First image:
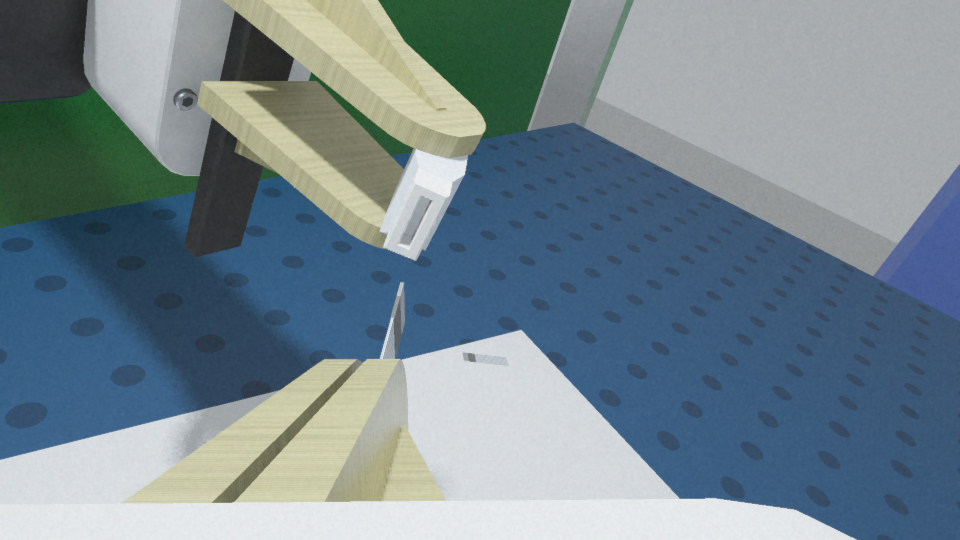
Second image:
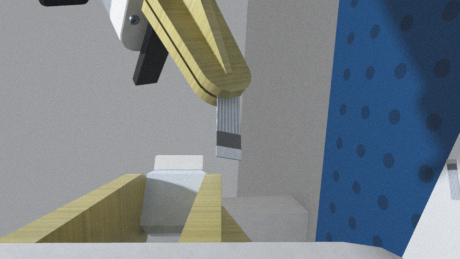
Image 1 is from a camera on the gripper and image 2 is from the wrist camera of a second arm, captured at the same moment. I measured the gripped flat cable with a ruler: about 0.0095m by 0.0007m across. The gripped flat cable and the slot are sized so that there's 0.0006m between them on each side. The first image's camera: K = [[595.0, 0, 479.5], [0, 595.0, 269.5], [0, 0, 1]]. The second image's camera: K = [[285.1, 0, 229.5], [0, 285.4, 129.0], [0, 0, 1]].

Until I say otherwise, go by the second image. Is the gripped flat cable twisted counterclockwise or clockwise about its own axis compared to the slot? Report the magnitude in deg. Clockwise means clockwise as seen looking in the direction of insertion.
22.3° counterclockwise
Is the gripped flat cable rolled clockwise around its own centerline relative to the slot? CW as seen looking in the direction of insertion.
no
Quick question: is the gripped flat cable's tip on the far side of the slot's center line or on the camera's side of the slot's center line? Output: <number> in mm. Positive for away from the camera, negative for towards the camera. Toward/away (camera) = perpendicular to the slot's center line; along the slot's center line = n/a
2.9
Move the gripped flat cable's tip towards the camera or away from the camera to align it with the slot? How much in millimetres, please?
2.9 mm towards
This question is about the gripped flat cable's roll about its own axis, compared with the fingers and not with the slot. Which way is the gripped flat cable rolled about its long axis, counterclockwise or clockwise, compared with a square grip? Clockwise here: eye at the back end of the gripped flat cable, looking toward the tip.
clockwise
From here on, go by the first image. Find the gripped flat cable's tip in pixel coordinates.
(402, 302)
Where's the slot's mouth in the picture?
(414, 223)
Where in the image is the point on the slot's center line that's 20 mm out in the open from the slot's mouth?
(394, 294)
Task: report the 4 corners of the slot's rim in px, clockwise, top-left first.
(421, 197), (431, 201), (408, 248), (398, 244)
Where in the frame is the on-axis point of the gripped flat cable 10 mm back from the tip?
(393, 338)
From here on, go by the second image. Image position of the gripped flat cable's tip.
(228, 158)
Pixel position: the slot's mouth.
(180, 158)
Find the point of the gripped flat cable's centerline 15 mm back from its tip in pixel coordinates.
(228, 121)
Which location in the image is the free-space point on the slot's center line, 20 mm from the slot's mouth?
(185, 108)
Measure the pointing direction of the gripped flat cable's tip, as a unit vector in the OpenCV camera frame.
[0.00, 0.88, -0.48]
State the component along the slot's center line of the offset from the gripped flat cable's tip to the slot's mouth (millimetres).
1.9
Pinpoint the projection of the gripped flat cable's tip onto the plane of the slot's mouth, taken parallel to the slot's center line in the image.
(228, 163)
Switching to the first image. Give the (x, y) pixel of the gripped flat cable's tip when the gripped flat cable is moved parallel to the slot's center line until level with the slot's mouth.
(404, 296)
